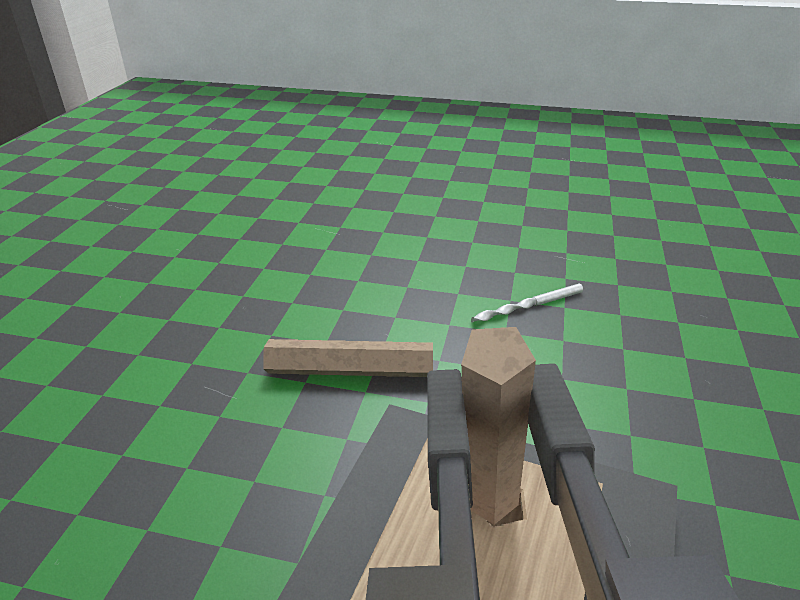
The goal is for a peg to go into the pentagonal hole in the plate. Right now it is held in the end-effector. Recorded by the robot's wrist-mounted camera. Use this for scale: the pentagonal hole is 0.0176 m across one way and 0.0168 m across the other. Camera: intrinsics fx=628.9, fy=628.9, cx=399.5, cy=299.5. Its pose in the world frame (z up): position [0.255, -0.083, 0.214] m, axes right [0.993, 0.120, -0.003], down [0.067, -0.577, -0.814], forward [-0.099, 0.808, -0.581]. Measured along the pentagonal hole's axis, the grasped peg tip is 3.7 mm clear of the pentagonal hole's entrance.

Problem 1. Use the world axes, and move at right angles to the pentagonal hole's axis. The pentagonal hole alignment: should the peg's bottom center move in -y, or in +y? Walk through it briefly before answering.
Move right ≈ 3.2 mm, along [0.99, -0.11, 0.00]
Move away from the camera ≈ 1.6 mm, along [0.11, 0.99, 0.00]
y: 3.2 × -0.11 + 1.6 × 0.99 = 1.2 mm
=> +y

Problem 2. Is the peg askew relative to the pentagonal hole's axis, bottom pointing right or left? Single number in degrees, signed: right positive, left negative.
+2

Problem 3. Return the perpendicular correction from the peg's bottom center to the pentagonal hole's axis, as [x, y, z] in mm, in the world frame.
[3.3, 1.2, 0.0]

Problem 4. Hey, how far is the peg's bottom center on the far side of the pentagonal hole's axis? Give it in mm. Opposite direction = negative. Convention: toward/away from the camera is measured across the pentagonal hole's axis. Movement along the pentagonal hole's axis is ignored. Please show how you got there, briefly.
Bottom at x=491, y=498, pentagonal hole at x=500, y=502
Gap along the axis ≈ 3.7 mm
Pushed straight in, it lands at x=490, y=504
Its miss has a component of 3.9 px towards the camera
Scale that way ≈ 2.45 px/mm
Offset = 3.9 / 2.45 = 1.6 mm
=> -1.6

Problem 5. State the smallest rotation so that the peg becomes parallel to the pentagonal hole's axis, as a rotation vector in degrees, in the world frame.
[-14, 4, 0]

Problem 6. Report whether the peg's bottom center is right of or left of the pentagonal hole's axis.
left

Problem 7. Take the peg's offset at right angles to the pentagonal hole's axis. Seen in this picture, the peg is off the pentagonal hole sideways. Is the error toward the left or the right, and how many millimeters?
Toward the left, 3.2 mm

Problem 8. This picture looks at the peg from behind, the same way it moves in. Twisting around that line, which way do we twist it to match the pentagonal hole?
Clockwise.

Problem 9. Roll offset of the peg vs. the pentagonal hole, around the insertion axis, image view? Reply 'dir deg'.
ccw 21

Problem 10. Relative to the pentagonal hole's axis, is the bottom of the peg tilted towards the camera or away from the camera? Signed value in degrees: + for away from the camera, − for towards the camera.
+14

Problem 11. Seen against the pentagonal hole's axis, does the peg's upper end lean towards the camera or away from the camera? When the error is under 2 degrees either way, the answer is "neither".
towards

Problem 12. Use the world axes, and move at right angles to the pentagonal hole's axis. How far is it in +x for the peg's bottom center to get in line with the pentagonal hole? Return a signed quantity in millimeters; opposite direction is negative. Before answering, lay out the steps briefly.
Move right ≈ 3.2 mm, along [0.99, -0.11, 0.00]
Move away from the camera ≈ 1.6 mm, along [0.11, 0.99, 0.00]
x: 3.2 × 0.99 + 1.6 × 0.11 = 3.3 mm
=> +3.3

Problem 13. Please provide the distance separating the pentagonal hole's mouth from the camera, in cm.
22.7 cm

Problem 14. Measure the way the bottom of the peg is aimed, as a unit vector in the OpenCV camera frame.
[0.09, 0.65, 0.75]

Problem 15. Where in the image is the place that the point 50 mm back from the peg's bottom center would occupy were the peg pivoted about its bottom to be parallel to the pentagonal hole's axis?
x=505, y=388
